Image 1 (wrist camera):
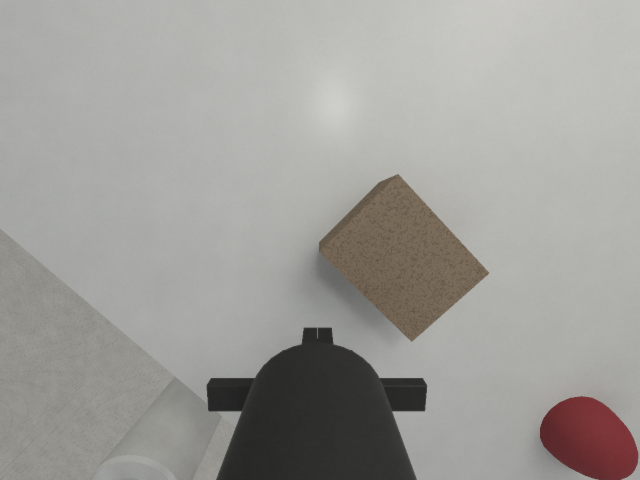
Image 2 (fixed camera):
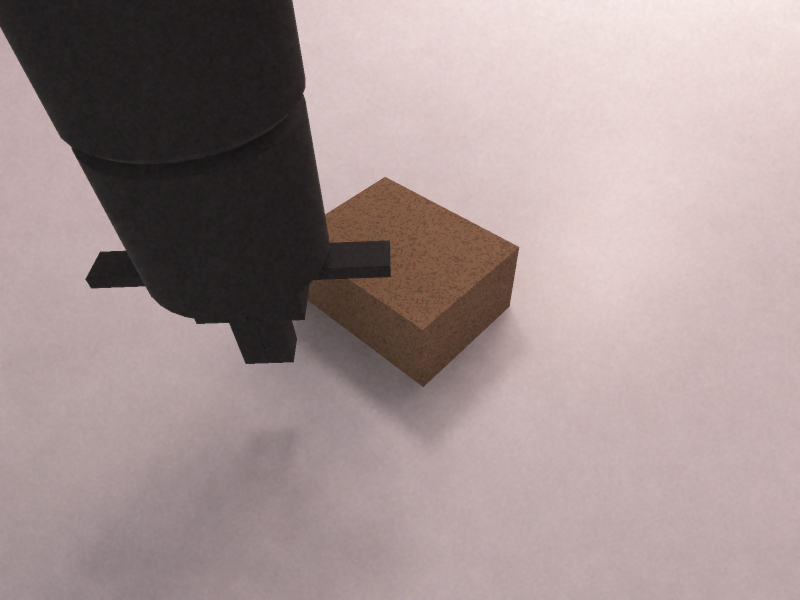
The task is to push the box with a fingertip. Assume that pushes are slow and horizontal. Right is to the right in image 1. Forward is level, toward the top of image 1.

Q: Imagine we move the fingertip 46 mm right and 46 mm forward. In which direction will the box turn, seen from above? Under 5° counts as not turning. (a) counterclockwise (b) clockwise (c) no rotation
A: c

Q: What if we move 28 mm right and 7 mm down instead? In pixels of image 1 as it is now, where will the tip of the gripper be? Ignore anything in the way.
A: (352, 330)

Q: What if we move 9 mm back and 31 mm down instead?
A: (317, 324)
